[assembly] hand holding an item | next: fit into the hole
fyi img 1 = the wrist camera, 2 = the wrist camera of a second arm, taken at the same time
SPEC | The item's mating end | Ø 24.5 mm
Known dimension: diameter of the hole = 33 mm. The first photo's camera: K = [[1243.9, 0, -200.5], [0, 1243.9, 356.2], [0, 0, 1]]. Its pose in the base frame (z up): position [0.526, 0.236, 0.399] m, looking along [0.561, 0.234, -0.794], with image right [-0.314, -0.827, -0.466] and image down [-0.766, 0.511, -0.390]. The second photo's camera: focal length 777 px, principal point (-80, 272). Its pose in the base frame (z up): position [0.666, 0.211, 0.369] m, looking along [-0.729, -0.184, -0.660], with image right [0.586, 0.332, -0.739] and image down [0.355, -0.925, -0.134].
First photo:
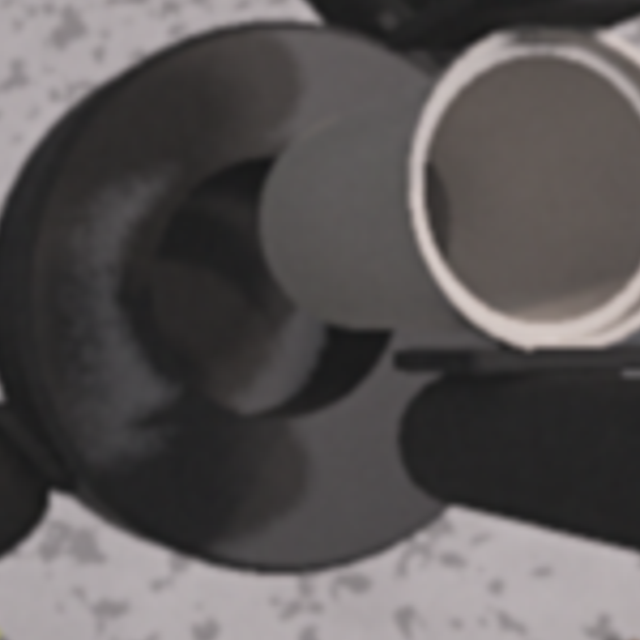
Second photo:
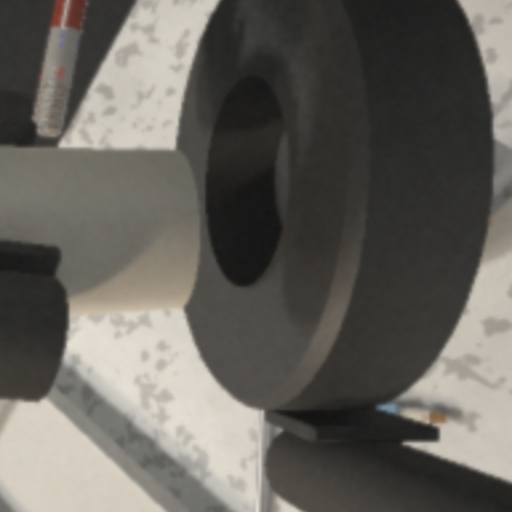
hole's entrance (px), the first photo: (278, 287)
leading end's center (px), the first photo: (357, 222)
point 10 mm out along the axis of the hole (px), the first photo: (321, 282)
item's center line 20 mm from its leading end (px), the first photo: (478, 201)
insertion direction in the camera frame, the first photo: [-0.12, 0.00, 0.99]
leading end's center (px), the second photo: (174, 229)
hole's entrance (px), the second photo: (241, 183)
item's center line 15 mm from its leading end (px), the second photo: (77, 232)
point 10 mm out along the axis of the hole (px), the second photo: (178, 183)
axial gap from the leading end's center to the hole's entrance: 11.4 mm
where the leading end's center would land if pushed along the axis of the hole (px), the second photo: (248, 229)
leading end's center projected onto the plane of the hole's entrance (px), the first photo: (306, 232)
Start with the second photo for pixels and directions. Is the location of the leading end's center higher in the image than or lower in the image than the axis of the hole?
lower
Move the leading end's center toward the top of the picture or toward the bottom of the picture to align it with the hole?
up
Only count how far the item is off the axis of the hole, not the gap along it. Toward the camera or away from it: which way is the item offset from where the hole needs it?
Toward
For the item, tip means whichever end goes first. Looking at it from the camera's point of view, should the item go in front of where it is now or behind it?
behind
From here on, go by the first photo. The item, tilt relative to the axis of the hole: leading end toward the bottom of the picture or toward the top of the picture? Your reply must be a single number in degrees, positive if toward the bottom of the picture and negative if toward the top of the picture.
-0.3
